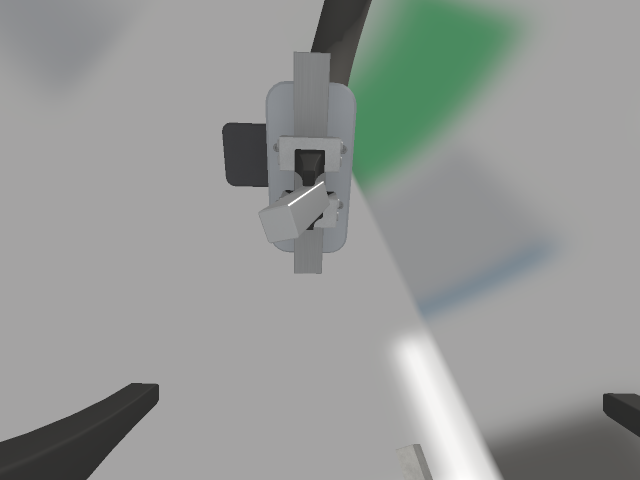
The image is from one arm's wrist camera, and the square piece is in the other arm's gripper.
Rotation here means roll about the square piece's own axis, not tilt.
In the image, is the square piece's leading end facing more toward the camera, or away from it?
Toward
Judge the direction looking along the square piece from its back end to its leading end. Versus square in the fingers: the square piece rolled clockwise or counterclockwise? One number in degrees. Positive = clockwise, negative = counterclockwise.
19
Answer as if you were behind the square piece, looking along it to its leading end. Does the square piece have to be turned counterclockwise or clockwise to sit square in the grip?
Counterclockwise
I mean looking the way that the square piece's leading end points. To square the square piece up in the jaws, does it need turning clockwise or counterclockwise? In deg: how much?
Counterclockwise, 19 degrees
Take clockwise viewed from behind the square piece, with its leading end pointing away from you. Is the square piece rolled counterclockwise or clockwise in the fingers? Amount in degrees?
Clockwise, 19 degrees
